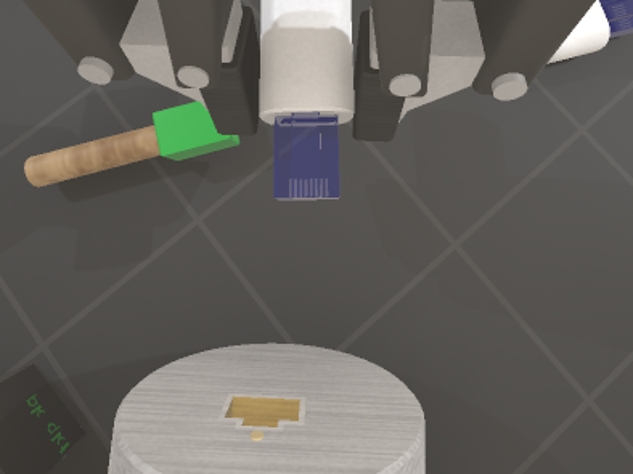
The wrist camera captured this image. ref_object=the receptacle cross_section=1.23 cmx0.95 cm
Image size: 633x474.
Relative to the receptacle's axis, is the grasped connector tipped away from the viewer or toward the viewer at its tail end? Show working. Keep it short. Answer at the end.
Tip at [307, 198]
30 mm back along its center line: [306, 45]
If it were straight, that would be at [315, 43]
The difference has a component of 2.6 px away from the viewer
At about 1.99 px/mm, that's 2.6 / 1.99 = 1.3 mm
Its tail end leans asin(1.3 / 30) = 2° that way, so its tip points toward the viewer
=> away
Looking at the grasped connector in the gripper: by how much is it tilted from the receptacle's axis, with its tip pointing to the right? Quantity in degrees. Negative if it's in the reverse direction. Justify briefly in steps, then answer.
Tip at [307, 198]
30 mm back along its center line: [306, 45]
If it were straight, that would be at [315, 43]
The difference has a component of 8.8 px to the left
At about 5.07 px/mm, that's 8.8 / 5.07 = 1.7 mm
Its tail end leans asin(1.7 / 30) = 3° that way, so its tip points to the right
=> +3
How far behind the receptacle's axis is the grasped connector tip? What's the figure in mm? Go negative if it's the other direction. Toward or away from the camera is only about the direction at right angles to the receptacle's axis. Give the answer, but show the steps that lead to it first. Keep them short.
Tip at [307, 198], receptacle at [264, 408]
Gap along the axis ≈ 36.4 mm
Pushed straight in, it lands at [296, 421]
Its miss has a component of 12.3 px toward the viewer
Scale that way ≈ 3.1 px/mm
Offset = 12.3 / 3.1 = 4.0 mm
=> -4.0
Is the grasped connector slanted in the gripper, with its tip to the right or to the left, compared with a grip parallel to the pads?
right
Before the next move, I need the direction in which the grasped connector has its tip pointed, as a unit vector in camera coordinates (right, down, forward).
[0.01, 0.98, -0.22]
